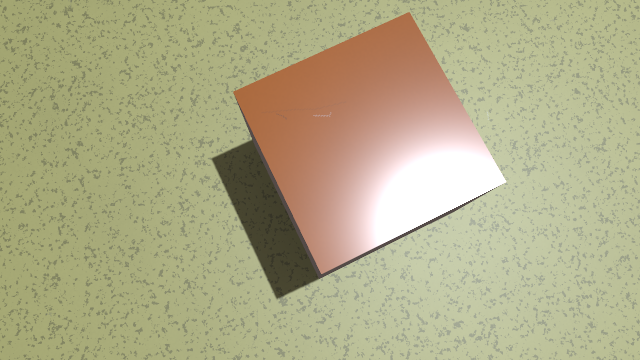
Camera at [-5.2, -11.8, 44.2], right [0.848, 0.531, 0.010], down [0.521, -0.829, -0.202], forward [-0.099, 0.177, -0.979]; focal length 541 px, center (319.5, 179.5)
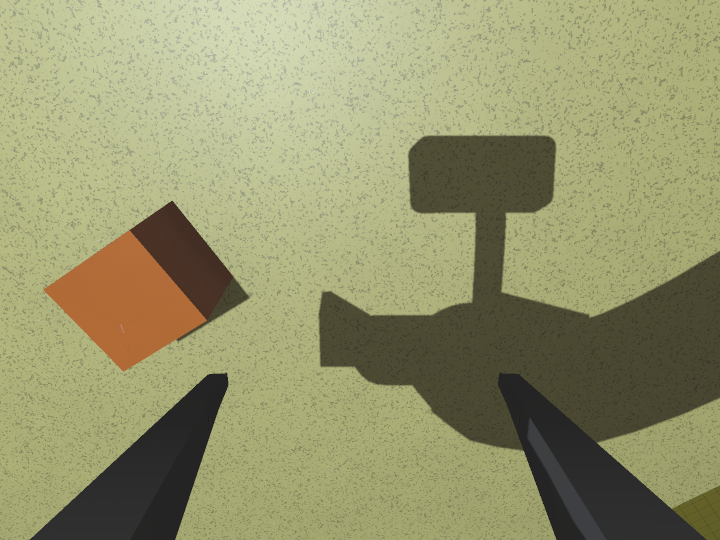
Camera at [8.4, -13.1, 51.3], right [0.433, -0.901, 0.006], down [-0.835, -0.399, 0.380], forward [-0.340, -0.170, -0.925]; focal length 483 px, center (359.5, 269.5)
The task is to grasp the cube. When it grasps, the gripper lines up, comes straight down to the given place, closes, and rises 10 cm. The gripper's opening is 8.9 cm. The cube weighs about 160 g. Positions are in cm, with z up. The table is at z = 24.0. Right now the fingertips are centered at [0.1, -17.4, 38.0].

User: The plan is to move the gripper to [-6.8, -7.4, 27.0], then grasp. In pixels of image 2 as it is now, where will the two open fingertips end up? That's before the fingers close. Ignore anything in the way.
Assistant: [63, 291] and [225, 291]

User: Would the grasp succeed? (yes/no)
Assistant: yes
